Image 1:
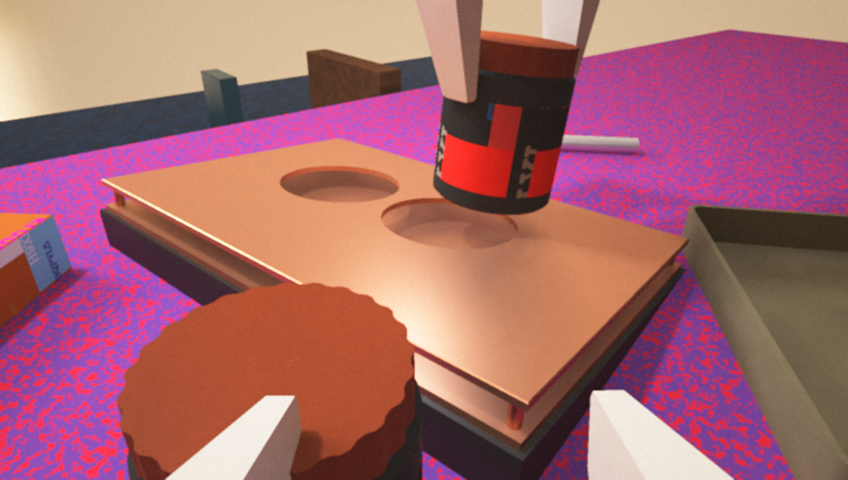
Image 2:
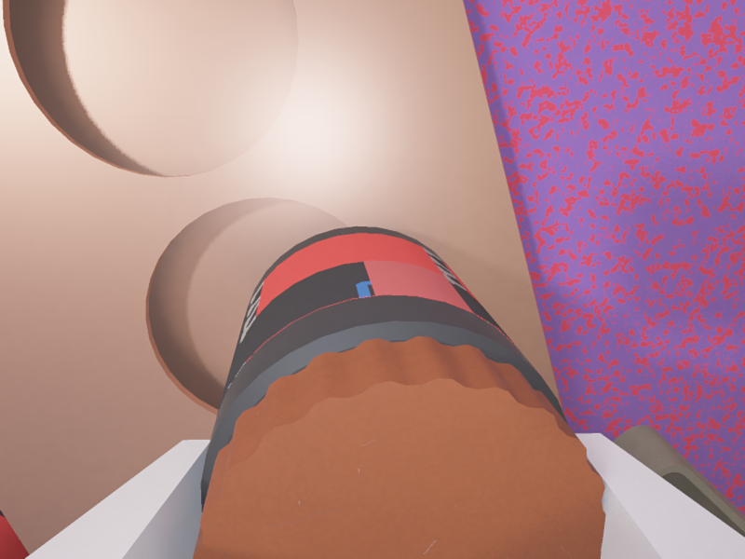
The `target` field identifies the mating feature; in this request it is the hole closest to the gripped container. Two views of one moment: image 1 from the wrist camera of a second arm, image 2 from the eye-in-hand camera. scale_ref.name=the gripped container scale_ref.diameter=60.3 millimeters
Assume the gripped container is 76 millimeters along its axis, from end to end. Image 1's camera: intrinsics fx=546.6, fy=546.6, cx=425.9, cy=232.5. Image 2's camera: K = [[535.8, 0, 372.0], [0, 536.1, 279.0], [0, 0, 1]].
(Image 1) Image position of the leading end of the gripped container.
[489, 193]

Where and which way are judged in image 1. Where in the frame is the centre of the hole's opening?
[449, 220]

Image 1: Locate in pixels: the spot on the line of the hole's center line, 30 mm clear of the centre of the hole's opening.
[455, 162]

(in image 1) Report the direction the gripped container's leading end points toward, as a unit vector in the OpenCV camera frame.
[-0.11, 0.90, 0.42]

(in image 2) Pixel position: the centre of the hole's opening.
[271, 318]

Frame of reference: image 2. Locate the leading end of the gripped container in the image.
[358, 333]

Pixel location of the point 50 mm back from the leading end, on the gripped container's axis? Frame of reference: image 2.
[383, 447]

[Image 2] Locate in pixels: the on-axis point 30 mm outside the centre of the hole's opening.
[263, 362]

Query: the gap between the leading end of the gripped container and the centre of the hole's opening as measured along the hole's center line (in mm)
12.1 mm

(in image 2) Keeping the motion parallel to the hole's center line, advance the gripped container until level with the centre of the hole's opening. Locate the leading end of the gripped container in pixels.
[354, 318]

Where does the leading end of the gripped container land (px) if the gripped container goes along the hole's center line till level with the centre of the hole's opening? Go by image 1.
[487, 214]

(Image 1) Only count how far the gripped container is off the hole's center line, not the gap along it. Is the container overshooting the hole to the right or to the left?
right

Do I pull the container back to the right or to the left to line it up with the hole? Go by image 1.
left

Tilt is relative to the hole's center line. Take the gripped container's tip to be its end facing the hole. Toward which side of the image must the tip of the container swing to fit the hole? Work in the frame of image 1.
Right

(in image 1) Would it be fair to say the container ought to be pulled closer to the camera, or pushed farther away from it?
pulled

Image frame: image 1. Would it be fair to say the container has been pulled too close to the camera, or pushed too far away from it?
pushed

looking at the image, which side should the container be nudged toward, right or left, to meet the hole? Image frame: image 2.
left
